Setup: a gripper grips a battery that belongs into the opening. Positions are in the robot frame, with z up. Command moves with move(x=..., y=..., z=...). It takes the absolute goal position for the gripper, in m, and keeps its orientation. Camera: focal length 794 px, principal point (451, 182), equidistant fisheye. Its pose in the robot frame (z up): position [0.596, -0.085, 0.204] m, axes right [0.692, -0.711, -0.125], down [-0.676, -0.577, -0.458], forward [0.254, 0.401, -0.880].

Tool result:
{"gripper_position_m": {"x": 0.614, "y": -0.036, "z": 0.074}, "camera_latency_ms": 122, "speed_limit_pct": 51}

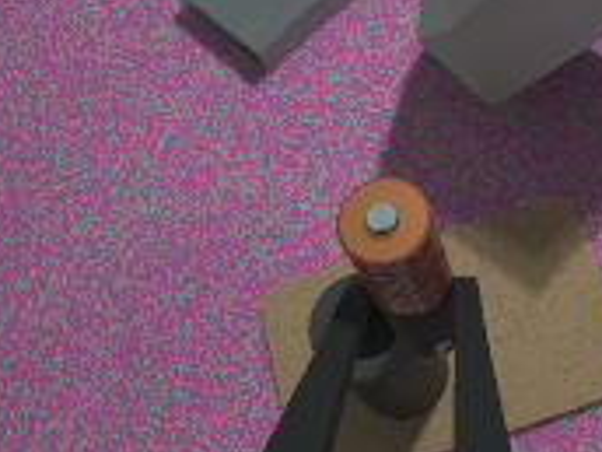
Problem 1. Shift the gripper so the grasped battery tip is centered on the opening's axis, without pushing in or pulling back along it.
move(x=0.605, y=-0.023, z=0.074)

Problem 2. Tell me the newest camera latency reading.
122 ms
